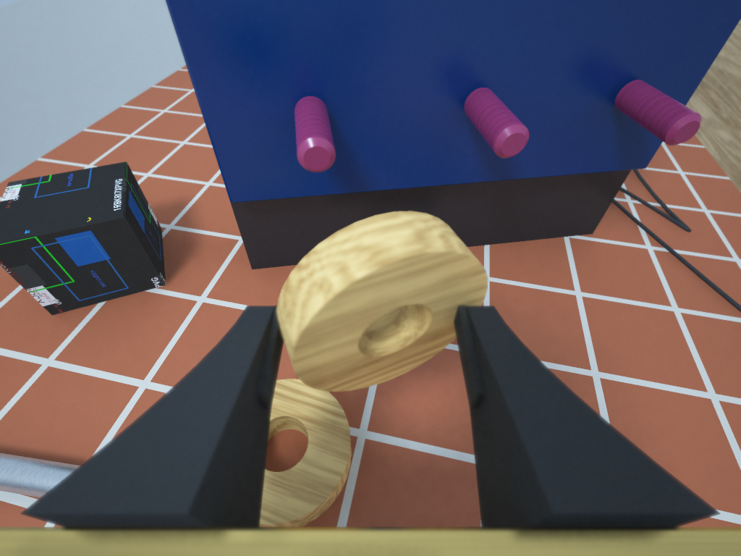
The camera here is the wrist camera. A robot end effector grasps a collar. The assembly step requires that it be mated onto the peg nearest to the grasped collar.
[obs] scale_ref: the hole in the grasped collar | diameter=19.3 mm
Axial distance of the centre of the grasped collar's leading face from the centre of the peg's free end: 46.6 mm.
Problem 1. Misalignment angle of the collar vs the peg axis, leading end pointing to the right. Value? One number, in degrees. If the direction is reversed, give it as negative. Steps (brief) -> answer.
Leading end at (373, 290)
10 mm back along its center line: (389, 320)
If it were straight, that would be at (380, 322)
The difference has a component of 9.9 px to the right
At about 4.17 px/mm, that's 9.9 / 4.17 = 2.4 mm
Its tail end leans asin(2.4 / 10) = 14° that way, so its leading end points to the left
Answer: -14
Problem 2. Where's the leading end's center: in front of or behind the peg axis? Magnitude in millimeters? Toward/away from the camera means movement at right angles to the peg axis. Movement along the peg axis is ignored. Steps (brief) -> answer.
Leading end at (373, 290), peg at (316, 158)
Gap along the axis ≈ 46.6 mm
Pushed straight on, it lands at (350, 186)
Its miss has a component of 33.4 px away from the viewer
Scale that way ≈ 2.71 px/mm
Offset = 33.4 / 2.71 = 12.3 mm
Answer: behind, 12.3 mm
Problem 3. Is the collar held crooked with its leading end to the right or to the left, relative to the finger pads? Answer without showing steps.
left
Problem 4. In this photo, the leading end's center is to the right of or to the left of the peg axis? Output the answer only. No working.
right
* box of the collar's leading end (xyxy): [276, 210, 457, 349]
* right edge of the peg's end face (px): (330, 156)
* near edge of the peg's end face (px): (314, 146)
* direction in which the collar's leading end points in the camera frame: [-0.39, -0.69, 0.60]
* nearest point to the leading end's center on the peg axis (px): (330, 263)
